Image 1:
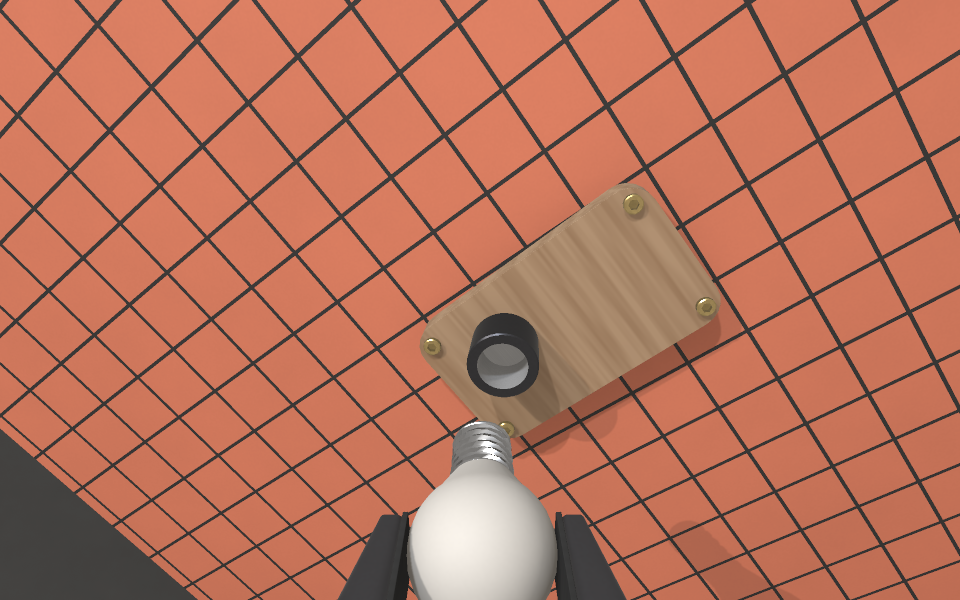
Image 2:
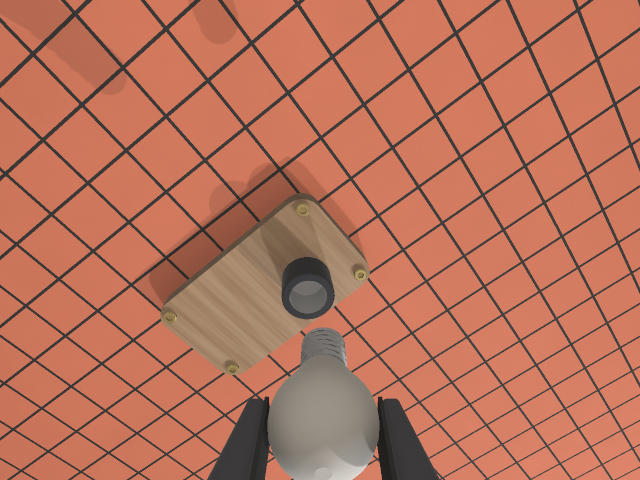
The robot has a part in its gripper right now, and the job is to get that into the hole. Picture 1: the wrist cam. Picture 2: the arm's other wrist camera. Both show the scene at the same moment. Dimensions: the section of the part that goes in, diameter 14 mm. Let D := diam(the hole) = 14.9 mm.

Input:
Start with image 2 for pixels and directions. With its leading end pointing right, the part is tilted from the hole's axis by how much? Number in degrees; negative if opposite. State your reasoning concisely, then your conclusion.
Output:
Leading end at x=323, y=344
30 mm back along its center line: x=323, y=420
If it were straight, that would be at x=334, y=421
The difference has a component of 10.9 px left
At about 4.08 px/mm, that's 10.9 / 4.08 = 2.7 mm
Its back end leans asin(2.7 / 30) = 5° that way, so its leading end points right
So: 5
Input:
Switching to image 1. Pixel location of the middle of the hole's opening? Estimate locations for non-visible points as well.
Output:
x=502, y=366
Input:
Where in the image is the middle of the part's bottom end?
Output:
x=482, y=444
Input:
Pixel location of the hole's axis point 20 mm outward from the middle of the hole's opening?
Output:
x=498, y=404
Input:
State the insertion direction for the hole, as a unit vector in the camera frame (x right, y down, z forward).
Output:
[0.09, -0.37, 0.93]
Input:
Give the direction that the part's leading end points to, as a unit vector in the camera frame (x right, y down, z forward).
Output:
[0.00, -0.38, 0.93]
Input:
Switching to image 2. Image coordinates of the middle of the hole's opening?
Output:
x=308, y=297
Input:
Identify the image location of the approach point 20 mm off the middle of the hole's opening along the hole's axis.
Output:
x=311, y=327
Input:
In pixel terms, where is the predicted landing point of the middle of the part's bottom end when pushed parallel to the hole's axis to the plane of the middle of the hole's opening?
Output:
x=315, y=291
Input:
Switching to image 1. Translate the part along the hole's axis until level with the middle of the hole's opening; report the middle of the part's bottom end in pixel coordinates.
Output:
x=492, y=373
